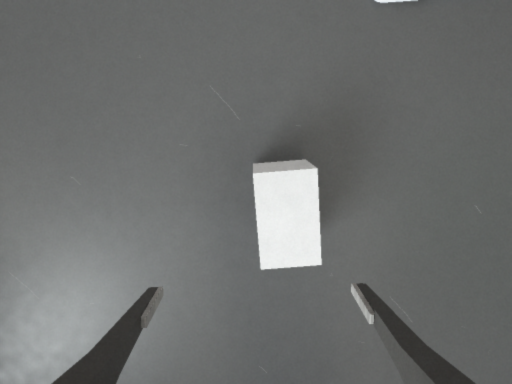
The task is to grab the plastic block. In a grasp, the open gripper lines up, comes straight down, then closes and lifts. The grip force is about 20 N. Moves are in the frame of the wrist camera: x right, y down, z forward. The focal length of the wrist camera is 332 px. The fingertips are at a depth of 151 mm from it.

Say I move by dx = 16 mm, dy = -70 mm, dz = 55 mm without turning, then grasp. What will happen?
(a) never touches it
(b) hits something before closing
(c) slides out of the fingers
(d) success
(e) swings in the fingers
a
